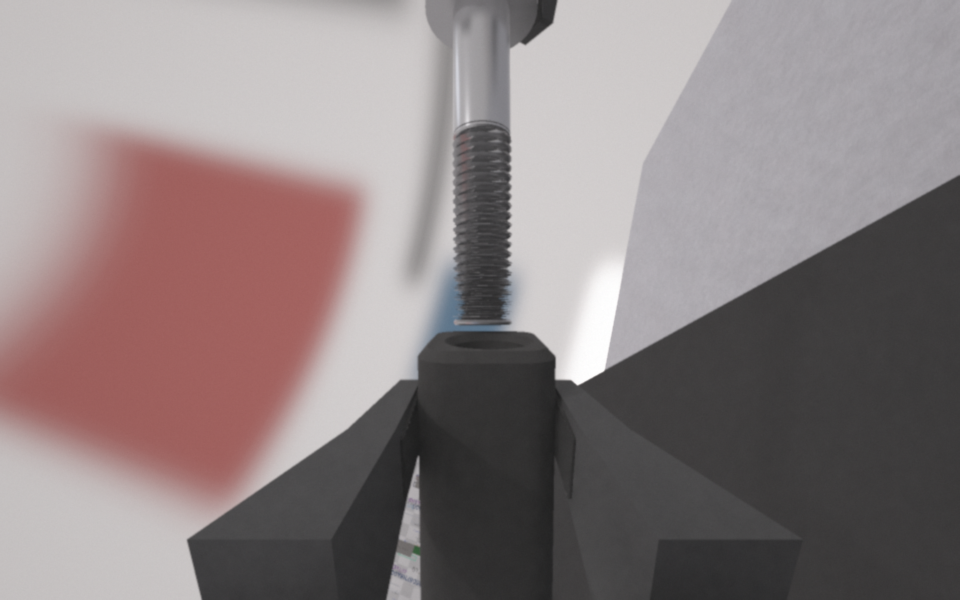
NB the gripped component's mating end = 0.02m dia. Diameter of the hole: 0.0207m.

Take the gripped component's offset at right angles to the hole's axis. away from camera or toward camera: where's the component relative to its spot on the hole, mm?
away from camera, 18 mm

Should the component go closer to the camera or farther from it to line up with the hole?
Closer

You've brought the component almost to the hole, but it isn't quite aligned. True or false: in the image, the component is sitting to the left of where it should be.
True

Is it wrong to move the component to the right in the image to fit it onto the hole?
No

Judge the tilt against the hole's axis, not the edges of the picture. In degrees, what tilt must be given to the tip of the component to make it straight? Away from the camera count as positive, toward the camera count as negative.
+6.2°

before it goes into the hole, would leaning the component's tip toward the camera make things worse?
yes
